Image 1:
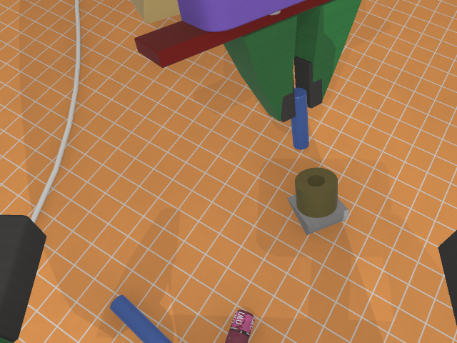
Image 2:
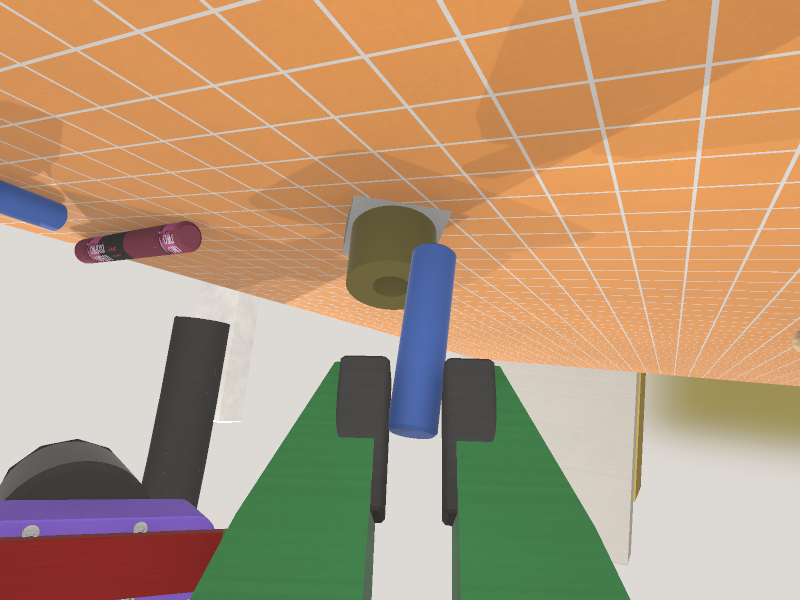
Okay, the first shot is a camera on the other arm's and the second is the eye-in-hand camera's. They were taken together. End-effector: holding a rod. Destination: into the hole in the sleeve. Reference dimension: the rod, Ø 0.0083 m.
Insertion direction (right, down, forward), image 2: [0.04, -0.85, 0.52]
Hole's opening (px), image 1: (316, 180)
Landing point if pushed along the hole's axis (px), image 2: (434, 228)
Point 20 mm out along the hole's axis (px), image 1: (315, 147)

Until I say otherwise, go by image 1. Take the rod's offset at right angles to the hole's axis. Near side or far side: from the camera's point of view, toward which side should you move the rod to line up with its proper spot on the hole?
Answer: Near side

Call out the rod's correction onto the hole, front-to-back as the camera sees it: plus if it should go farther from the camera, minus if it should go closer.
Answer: -22 mm
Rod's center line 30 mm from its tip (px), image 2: (415, 409)
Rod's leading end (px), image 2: (434, 252)

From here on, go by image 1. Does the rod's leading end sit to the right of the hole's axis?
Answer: No

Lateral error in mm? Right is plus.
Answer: -7 mm
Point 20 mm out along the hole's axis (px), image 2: (386, 367)
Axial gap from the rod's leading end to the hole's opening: 6 mm

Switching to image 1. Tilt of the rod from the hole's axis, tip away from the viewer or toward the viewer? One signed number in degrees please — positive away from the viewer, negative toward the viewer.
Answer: 8

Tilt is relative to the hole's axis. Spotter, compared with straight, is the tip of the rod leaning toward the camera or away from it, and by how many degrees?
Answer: Away from the camera, 8°
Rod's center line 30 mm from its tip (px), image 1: (298, 99)
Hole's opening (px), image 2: (391, 286)
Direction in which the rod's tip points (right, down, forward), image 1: [0.18, 0.66, 0.73]
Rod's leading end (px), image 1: (301, 145)
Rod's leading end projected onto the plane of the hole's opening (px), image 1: (301, 154)

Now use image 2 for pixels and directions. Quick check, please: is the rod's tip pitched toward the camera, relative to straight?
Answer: Yes

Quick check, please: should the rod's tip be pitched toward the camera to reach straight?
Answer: No
